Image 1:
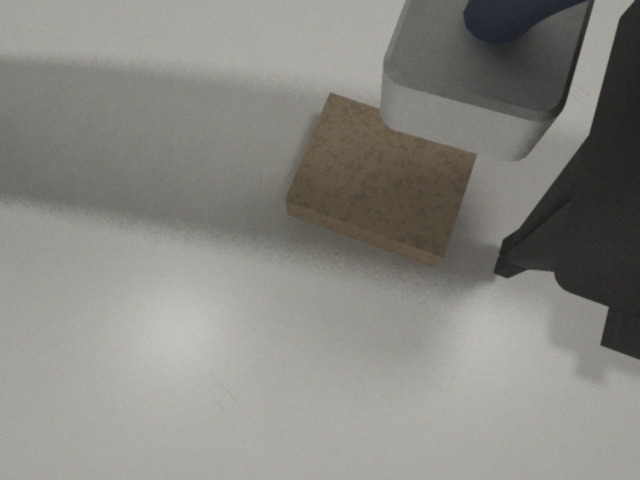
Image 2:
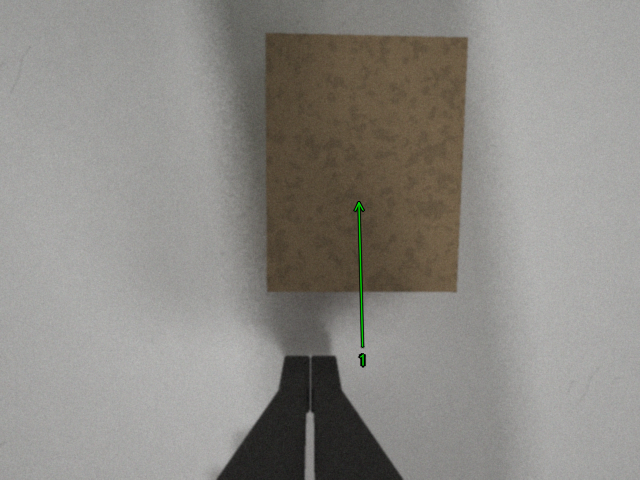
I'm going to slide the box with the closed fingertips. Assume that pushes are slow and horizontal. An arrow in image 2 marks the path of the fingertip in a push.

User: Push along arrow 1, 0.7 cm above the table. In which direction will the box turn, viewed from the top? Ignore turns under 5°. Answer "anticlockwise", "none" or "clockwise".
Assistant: none
